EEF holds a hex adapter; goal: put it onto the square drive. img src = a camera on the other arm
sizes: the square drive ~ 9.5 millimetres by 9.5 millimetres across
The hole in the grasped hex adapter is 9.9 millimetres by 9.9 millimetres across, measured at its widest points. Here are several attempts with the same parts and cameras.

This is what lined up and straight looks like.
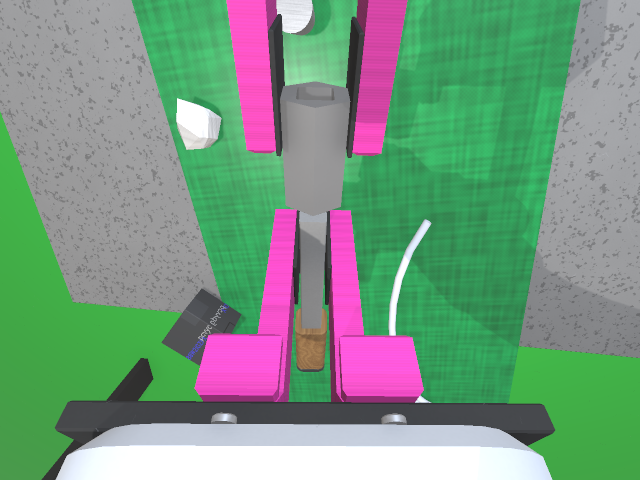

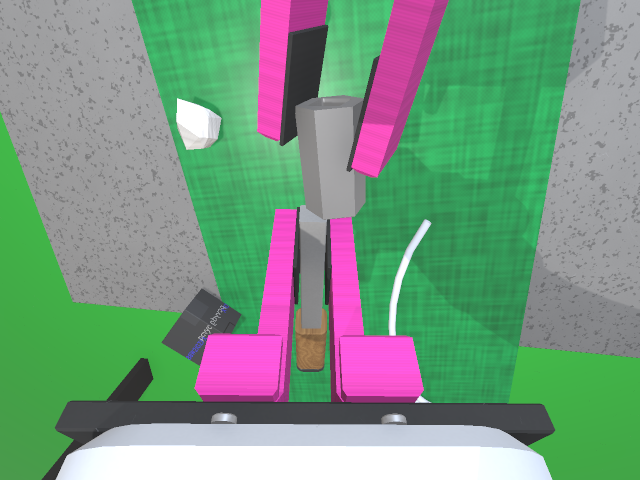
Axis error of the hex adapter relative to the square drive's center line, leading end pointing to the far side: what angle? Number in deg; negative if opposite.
-9
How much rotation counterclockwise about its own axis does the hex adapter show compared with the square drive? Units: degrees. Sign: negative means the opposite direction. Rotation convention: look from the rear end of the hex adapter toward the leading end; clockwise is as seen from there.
-26
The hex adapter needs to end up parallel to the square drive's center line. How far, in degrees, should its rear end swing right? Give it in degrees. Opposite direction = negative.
6

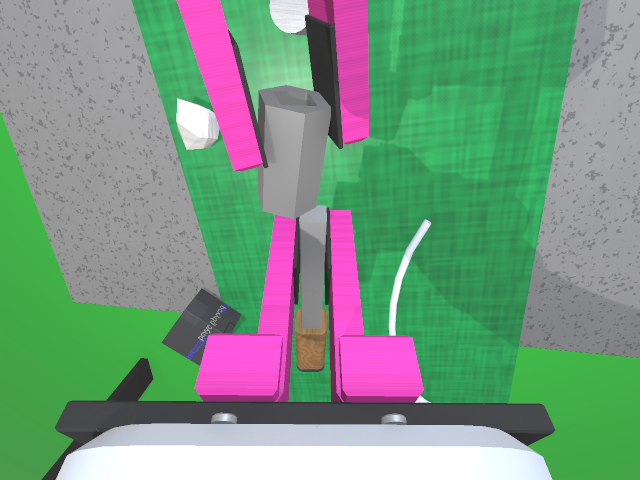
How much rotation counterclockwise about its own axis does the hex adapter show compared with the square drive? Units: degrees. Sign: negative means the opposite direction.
17
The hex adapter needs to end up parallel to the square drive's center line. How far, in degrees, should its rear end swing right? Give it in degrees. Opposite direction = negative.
-6

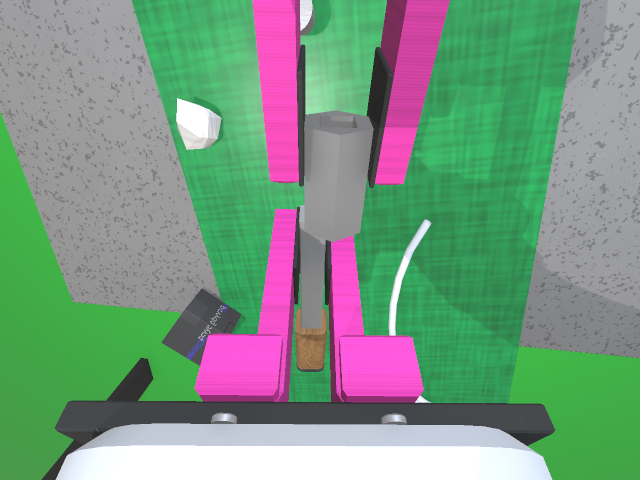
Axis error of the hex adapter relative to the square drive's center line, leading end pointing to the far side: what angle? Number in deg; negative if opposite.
-5
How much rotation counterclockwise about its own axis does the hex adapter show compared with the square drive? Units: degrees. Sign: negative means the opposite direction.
0

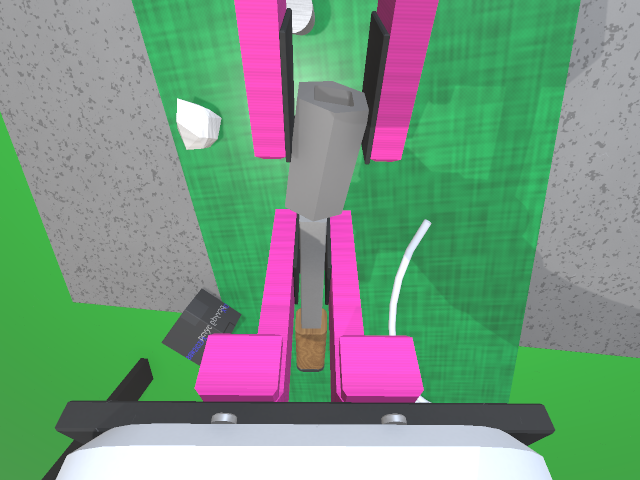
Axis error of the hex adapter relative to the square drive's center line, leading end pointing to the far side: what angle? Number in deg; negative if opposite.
2
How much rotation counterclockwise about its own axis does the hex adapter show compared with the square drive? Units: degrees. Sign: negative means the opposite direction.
0
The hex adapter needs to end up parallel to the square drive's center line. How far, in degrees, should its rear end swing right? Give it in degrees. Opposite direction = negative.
-8

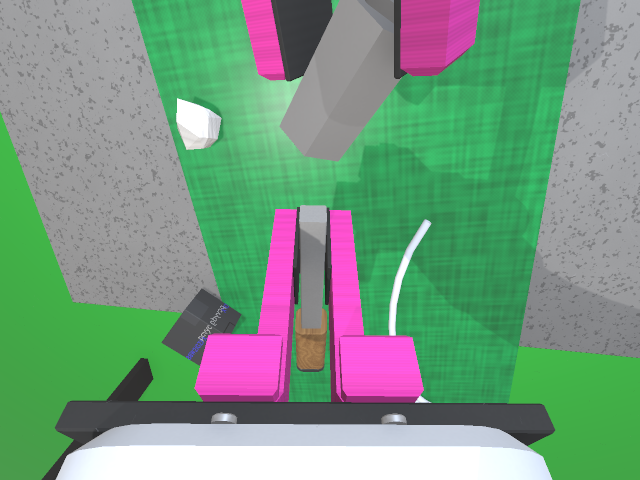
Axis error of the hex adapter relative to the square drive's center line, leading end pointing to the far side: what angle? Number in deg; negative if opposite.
16
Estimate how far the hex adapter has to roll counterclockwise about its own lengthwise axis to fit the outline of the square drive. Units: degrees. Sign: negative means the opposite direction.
12
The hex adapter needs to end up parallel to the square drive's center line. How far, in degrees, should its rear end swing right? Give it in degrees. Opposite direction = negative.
-25

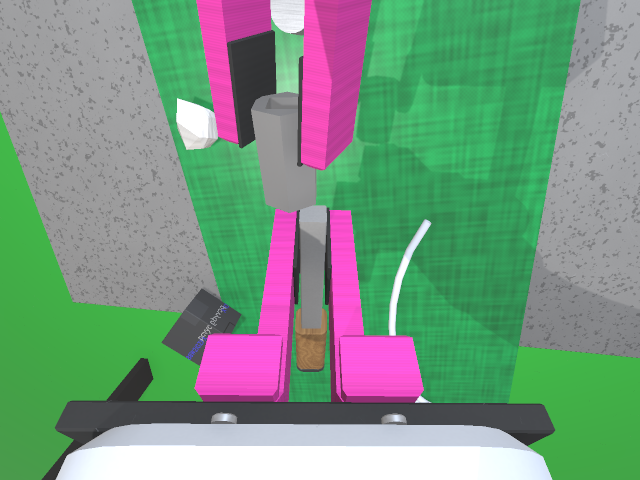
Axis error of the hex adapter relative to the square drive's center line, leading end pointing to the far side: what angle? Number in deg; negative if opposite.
-1
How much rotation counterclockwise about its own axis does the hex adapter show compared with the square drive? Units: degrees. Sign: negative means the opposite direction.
-2
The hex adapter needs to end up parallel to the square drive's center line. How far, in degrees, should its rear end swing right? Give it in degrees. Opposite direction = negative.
2

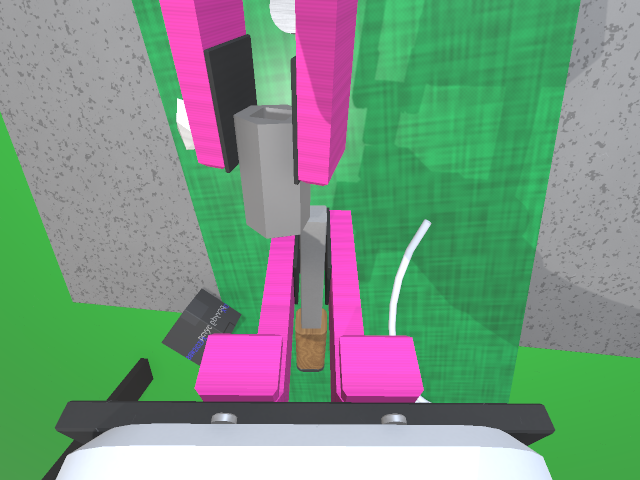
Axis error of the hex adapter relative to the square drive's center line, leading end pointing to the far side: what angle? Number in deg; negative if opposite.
-6
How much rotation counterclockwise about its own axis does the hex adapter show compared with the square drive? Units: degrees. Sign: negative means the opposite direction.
-16
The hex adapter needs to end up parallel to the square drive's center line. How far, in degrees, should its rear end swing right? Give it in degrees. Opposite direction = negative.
-1
